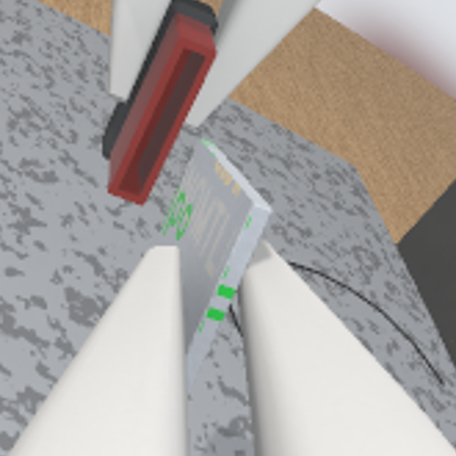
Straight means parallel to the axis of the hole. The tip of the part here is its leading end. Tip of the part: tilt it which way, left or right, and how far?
6.0° to the right
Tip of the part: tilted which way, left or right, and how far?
6.0° to the left
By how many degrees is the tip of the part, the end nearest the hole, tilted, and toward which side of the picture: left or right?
6.0° to the left
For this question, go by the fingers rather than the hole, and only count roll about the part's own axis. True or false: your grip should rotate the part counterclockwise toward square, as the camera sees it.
True
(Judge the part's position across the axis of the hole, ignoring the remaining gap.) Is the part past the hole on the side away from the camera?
Yes
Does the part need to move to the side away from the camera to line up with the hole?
No
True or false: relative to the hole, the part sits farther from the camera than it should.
True
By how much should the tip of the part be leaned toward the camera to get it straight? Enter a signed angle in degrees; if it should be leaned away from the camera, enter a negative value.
12.0°
